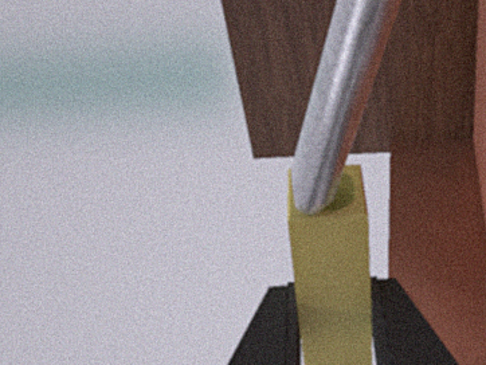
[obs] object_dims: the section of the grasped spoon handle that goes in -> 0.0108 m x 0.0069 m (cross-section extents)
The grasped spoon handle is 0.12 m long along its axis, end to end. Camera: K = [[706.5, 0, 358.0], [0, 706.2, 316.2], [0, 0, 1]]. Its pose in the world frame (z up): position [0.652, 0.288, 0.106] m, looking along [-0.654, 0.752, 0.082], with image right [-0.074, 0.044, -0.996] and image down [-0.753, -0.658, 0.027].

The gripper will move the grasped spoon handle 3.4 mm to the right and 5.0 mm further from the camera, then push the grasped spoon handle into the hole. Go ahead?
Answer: Not yet. Swing the grasped spoon handle's tail end 18° to the left and 7° further from the camera, pivoting on its leading end. Turn it 4° clockwise, as seen from its tail end. Then make that move, and push it straight in.
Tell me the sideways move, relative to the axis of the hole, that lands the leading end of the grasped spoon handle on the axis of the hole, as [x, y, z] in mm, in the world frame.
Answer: [-0.1, 5.4, -2.7]
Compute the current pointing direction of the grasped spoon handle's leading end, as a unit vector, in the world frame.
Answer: [-0.93, 0.08, 0.36]
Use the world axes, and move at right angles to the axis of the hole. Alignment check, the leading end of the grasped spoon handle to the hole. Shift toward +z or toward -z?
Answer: -z
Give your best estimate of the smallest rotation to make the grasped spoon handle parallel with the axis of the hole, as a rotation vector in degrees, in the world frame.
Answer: [0, -19, 4]
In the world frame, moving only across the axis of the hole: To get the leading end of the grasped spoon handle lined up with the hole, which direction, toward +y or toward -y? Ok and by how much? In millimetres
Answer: +y, 5.4 mm
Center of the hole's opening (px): (326, 189)
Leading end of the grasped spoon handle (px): (306, 201)
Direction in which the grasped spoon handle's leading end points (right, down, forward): [-0.29, 0.66, 0.69]
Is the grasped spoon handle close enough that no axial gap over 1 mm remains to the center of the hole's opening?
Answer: Yes
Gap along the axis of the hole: 1.0 mm
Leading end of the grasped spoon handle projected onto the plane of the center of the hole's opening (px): (307, 206)
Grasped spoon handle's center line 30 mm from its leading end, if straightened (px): (289, 12)
